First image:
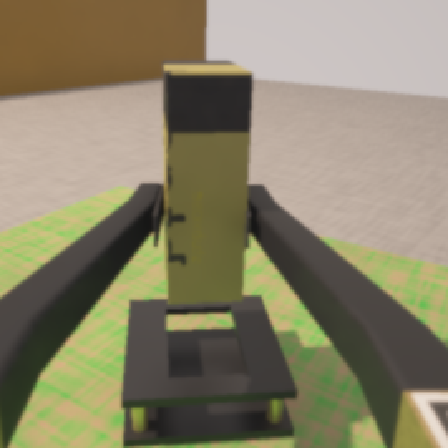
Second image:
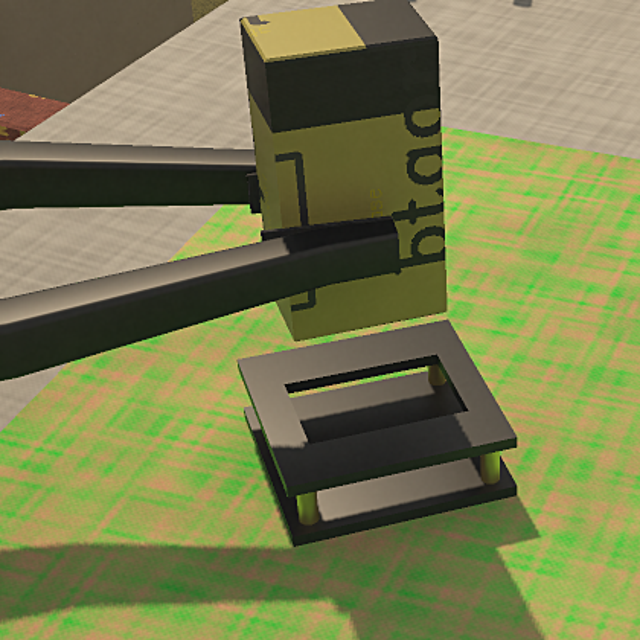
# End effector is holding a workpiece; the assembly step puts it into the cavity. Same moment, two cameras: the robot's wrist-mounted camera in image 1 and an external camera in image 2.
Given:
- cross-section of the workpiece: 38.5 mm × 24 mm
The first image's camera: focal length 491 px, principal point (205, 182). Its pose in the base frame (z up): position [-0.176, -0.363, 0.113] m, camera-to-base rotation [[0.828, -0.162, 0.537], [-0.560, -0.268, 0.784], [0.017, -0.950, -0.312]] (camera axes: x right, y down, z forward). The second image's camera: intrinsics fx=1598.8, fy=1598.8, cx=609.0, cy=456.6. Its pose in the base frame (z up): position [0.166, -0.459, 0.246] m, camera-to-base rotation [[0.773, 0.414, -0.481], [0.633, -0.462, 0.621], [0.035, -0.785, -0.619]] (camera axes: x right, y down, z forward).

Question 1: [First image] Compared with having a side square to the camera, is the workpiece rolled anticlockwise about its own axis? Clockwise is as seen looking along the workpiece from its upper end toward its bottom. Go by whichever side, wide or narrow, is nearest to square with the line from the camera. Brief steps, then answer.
Across its bottom, its midline runs from (167, 275) to (231, 272)
Square to the camera, that would run from (167, 273) to (231, 274)
So it's rolled about 6° anticlockwise
=> Yes

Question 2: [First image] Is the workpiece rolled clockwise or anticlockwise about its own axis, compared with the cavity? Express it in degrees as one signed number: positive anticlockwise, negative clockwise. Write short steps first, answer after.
Across its bottom, its midline runs from (167, 275) to (231, 272)
Matched to the cavity, that would run from (167, 275) to (231, 273)
So it's rolled about 1° anticlockwise
=> +1

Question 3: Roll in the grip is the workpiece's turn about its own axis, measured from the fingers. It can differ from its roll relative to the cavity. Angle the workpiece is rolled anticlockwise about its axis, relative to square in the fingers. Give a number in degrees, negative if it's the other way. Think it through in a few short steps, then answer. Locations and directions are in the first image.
Across its bottom, its midline runs from (167, 275) to (231, 272)
Square in the fingers, that would run from (167, 273) to (231, 274)
So it's rolled about 6° anticlockwise
=> +6

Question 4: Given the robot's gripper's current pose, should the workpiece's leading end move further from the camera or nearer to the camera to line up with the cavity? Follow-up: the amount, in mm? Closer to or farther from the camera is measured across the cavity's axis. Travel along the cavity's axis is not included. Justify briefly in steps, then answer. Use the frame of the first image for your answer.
The first image: bottom at (199, 274), cavity at (203, 338)
The second image: bottom at (358, 302), cavity at (375, 397)
Let g be the gap along the axis, d the offset away from the first image's camera, and s the offset to the right in the first image
s ≈ -1.7 mm
In the first image it looks 21.6 mm out along the axis: 0.81 g + 0.58 d = 21.6
In the second image it looks -2.6 mm across the axis (right is positive): 0.99 d + 0.13 s = -2.6
Solving: g = 28.4 mm, d = -2.4 mm
=> Further, 2.4 mm

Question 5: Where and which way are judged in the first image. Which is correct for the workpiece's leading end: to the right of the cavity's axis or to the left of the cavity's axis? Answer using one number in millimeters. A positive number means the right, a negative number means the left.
-1.7

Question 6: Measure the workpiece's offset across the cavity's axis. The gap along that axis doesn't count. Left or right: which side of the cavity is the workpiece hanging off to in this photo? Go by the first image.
left

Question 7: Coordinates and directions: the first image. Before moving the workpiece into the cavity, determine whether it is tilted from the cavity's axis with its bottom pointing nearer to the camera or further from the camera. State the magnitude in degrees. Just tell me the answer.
0°

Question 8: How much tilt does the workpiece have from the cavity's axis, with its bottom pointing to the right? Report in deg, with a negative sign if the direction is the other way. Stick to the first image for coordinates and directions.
0
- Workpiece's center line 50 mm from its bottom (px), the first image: (201, 136)
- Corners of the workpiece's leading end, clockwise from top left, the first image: (165, 251), (223, 249), (240, 301), (169, 304)
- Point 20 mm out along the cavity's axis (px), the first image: (204, 291)
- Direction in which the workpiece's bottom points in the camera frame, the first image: [-0.02, 0.95, 0.31]
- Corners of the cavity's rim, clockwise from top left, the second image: (284, 384), (437, 354), (468, 410), (309, 444)
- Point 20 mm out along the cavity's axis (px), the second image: (371, 333)
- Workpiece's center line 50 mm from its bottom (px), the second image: (344, 119)
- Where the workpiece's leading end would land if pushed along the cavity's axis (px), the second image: (365, 395)
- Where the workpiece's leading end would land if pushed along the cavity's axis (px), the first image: (198, 342)

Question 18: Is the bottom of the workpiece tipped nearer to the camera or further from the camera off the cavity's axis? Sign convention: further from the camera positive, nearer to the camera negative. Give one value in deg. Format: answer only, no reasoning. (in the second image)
0

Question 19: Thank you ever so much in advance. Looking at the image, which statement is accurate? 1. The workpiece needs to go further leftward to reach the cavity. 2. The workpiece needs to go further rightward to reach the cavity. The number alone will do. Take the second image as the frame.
2

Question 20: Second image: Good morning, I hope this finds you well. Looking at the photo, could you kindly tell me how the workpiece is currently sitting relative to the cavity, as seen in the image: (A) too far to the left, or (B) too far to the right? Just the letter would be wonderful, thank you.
A
